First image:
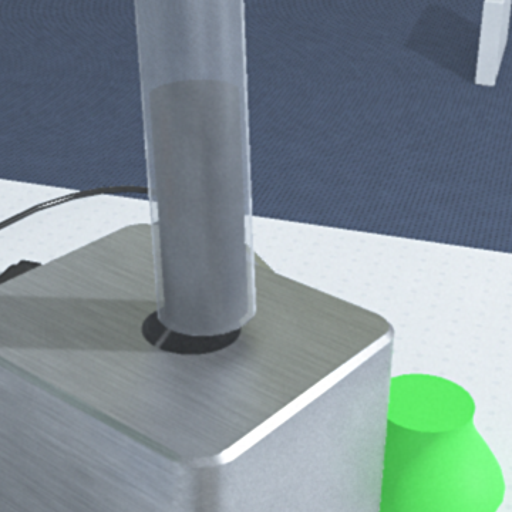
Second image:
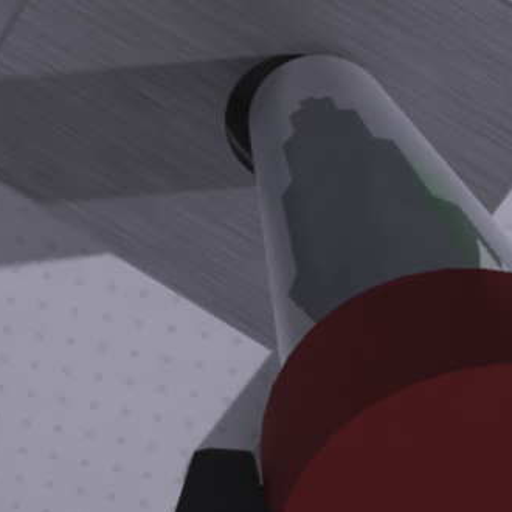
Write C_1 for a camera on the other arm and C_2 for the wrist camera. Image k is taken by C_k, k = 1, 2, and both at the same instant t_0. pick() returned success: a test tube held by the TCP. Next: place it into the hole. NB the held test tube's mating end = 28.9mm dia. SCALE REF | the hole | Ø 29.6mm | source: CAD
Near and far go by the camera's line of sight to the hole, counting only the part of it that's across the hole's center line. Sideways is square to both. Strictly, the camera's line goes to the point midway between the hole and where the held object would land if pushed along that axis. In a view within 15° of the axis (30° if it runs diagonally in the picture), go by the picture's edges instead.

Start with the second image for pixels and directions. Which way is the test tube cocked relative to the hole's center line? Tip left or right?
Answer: Right
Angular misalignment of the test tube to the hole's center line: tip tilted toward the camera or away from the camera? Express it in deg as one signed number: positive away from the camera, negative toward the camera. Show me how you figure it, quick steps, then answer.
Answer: If it were straight, the test tube would be seen about 20° from end-on
It's seen about 16° from end-on
Its rear end leans 20 - 16 = 4° toward the camera, so its tip points away from the camera
So: 4
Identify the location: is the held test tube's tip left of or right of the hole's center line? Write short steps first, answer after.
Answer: Tip at [318, 122], hole at [294, 121]
Gap along the axis ≈ 4.3 mm
Pushed straight in, it lands at [315, 116]
Its miss has a component of 20.9 px right
Scale that way ≈ 4.7 px/mm
Offset = 20.9 / 4.7 = 4.4 mm
So: Right
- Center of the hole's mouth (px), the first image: [191, 327]
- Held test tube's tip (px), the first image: [206, 314]
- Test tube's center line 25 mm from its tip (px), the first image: [202, 236]
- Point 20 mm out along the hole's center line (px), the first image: [191, 268]
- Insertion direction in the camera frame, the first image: [-0.03, 0.92, 0.40]
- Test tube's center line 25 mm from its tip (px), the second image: [334, 158]
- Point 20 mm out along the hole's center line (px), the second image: [310, 152]
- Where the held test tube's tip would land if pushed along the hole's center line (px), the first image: [206, 327]
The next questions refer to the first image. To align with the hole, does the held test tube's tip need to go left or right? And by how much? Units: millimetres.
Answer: Left, 4.5 mm
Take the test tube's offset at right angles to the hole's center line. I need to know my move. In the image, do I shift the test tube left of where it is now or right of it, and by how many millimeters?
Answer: Left of it, 4.5 mm
